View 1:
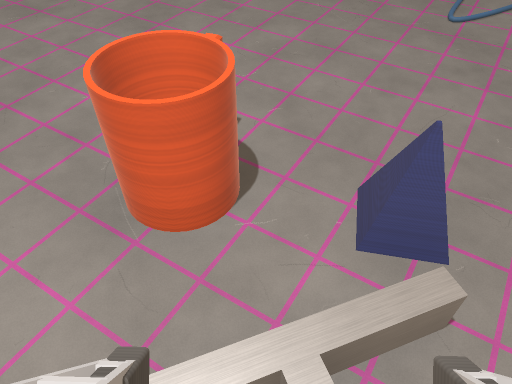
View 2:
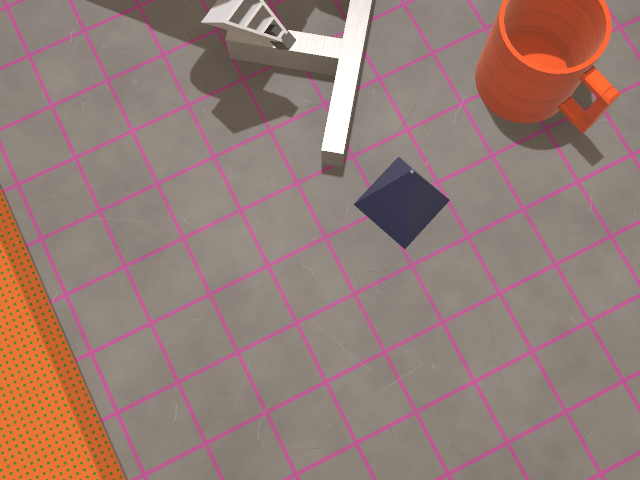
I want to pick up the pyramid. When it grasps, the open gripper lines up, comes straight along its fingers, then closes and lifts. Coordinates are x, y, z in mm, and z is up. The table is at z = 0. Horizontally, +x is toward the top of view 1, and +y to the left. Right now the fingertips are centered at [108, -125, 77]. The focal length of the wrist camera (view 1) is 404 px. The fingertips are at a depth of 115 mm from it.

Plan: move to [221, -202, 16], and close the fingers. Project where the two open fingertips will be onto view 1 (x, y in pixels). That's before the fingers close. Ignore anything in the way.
[335, 215] and [472, 218]

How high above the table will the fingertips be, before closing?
16 mm

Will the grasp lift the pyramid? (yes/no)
yes

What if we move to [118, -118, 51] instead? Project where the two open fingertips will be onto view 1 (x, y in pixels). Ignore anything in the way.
[148, 372] and [379, 379]

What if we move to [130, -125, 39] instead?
[178, 351] and [383, 357]
